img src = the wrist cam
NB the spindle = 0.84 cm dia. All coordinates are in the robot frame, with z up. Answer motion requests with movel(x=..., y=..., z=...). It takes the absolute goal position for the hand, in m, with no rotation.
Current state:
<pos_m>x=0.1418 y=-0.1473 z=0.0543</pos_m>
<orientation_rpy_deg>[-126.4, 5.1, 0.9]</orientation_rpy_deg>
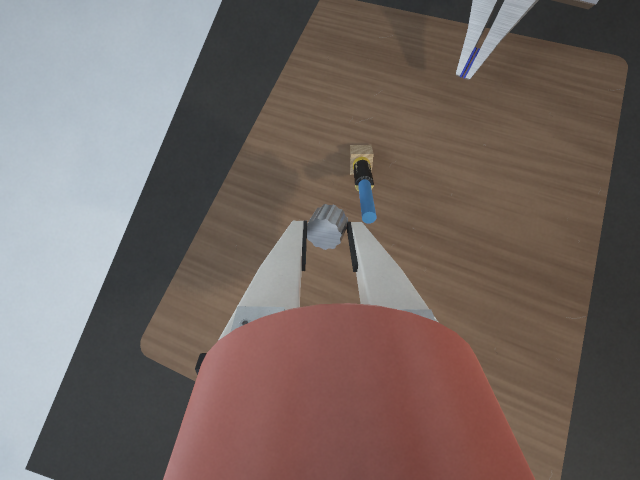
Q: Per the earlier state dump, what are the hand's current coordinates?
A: x=0.1418 y=-0.1473 z=0.0543

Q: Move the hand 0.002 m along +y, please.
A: movel(x=0.1418, y=-0.1453, z=0.0543)
